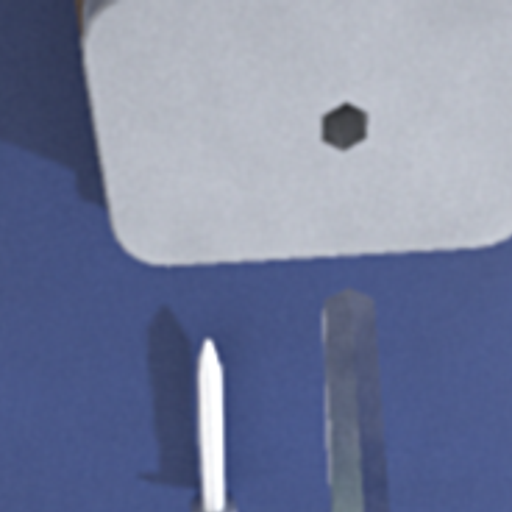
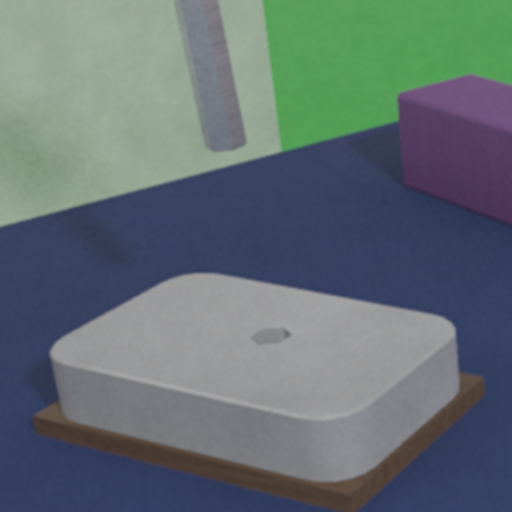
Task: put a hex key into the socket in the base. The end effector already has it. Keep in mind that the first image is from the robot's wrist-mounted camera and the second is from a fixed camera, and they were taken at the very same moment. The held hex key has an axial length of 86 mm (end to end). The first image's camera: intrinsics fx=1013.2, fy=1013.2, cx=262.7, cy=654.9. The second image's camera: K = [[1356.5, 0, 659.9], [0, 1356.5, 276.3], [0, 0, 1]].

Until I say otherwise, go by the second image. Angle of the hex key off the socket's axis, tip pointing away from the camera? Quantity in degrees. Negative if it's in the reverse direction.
-2
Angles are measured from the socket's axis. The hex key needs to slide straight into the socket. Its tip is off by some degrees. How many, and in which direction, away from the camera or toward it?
2 degrees, toward the camera.
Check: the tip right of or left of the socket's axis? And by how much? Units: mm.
left, 3.5 mm
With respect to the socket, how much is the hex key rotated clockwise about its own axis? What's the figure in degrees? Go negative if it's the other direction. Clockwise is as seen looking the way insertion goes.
1
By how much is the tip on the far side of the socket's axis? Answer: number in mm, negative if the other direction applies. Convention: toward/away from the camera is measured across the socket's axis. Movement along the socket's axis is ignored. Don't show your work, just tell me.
2.0
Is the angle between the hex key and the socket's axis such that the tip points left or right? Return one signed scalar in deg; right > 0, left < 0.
3
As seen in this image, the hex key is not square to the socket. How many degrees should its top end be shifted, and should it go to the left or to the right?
3 degrees, to the right
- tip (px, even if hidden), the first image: (347, 308)
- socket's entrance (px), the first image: (344, 127)
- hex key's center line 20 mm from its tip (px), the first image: (353, 410)
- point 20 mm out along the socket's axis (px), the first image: (357, 203)
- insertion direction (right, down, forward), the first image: [-0.06, -0.87, 0.50]
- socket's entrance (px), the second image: (270, 335)
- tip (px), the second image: (226, 146)
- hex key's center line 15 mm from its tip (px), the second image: (211, 75)
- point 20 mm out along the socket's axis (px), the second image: (258, 250)
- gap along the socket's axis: 42.7 mm
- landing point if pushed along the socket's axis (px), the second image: (253, 334)
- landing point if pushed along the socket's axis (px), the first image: (321, 133)
